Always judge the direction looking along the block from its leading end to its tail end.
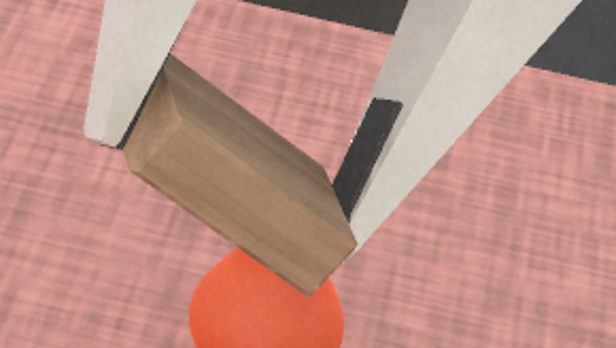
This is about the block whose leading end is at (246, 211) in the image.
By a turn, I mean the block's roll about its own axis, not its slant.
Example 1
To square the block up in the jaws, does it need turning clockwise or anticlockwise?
Anticlockwise
